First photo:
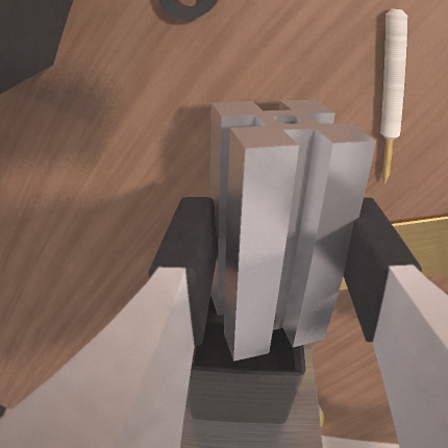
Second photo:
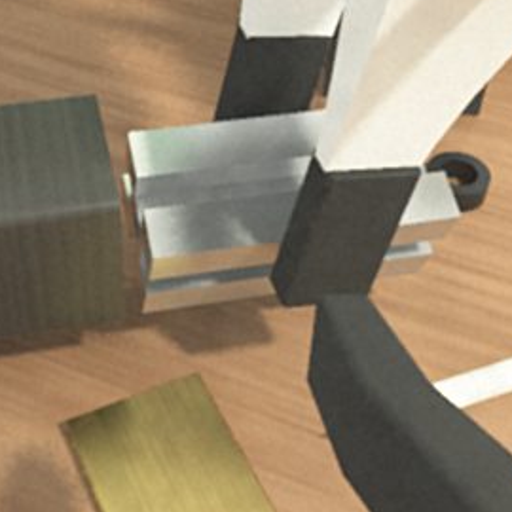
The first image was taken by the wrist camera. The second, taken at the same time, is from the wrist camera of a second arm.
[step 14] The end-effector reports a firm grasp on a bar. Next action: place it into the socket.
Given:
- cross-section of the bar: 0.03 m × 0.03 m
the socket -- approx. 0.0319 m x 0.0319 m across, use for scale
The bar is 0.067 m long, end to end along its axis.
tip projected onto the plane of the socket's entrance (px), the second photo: (114,227)
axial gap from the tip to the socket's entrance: 4.8 mm
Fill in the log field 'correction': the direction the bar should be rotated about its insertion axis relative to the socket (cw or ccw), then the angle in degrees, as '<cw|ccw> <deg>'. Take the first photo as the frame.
cw 19
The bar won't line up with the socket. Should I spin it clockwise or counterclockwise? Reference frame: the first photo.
Spin it 19° clockwise.
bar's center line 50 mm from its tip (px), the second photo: (349,197)
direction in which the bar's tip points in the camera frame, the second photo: [-0.98, 0.12, -0.18]
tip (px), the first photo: (264,315)
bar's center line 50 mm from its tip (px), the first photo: (281,182)
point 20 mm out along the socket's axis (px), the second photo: (197,194)
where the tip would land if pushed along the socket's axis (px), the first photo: (263,324)
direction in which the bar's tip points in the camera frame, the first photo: [-0.06, 0.85, 0.52]
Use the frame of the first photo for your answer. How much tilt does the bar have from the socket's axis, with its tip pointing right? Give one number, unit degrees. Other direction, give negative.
+1
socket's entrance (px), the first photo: (246,326)
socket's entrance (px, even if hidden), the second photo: (110,206)
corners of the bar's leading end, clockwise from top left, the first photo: (210,292), (289,278), (324,339), (233,361)
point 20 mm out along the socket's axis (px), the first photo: (251,285)
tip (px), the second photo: (135,225)
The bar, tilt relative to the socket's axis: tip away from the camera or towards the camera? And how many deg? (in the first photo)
towards, 1 deg
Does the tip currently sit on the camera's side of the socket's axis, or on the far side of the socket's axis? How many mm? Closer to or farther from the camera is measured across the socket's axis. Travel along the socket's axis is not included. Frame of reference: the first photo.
far side, 1.8 mm
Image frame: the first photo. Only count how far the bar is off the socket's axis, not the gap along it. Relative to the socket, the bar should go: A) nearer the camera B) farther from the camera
A
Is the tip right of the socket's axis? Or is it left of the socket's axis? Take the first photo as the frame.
right
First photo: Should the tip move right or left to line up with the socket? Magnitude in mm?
left, 5.5 mm
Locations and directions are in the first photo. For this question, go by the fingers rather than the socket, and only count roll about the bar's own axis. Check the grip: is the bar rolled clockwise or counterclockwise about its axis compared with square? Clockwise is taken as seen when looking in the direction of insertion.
counterclockwise
